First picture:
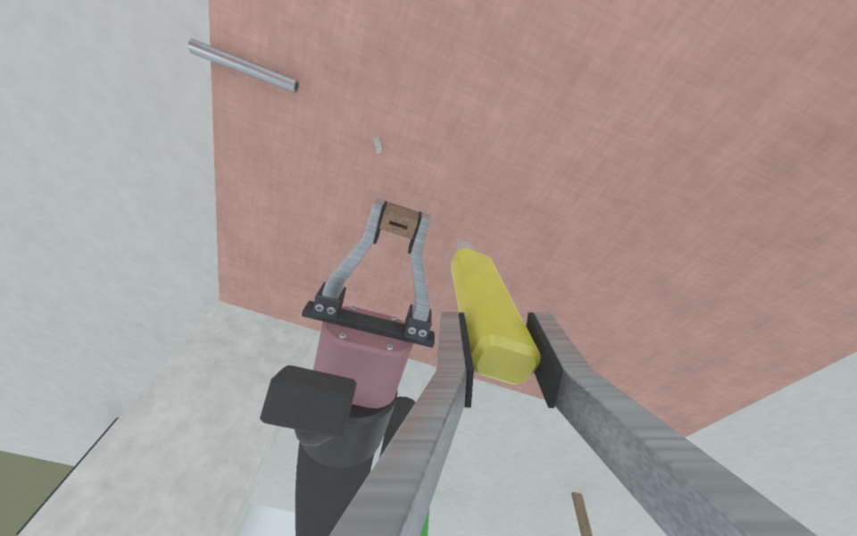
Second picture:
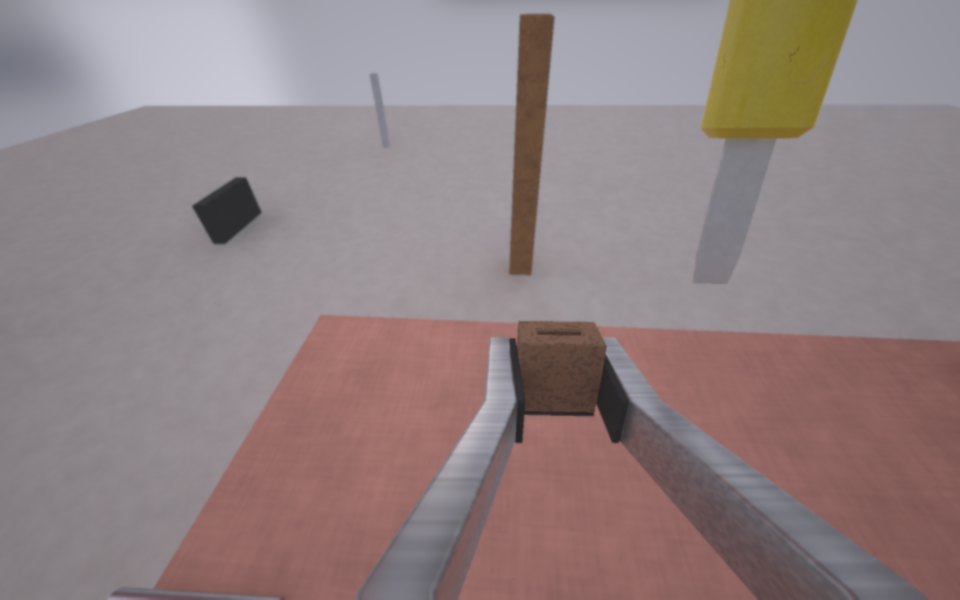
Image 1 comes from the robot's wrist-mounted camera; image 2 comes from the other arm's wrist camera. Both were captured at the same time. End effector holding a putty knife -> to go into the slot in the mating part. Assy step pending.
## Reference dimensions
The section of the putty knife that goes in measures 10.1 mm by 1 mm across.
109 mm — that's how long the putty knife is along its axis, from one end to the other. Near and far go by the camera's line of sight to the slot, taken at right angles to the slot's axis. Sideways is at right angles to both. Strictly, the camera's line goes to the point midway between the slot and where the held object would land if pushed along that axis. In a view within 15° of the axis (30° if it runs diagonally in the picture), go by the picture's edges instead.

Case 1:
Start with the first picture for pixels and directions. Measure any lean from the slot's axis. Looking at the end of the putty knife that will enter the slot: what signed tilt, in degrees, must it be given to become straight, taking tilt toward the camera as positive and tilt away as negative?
2°
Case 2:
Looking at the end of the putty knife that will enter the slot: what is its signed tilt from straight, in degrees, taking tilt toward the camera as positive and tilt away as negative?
-2°
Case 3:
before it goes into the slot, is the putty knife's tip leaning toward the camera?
no
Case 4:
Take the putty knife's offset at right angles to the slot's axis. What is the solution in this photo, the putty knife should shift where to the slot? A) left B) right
A
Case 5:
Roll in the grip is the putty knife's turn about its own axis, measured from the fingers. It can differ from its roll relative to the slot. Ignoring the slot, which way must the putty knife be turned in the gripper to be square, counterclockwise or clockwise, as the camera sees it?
It must be turned counterclockwise in the gripper.
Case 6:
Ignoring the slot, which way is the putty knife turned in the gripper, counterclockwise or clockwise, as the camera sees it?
It's turned clockwise in the gripper.
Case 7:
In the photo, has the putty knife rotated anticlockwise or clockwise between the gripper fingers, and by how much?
It has rotated 21° clockwise between the fingers.
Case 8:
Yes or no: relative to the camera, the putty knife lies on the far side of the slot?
Yes
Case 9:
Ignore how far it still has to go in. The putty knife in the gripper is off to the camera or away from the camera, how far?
Away from the camera, 8 mm.
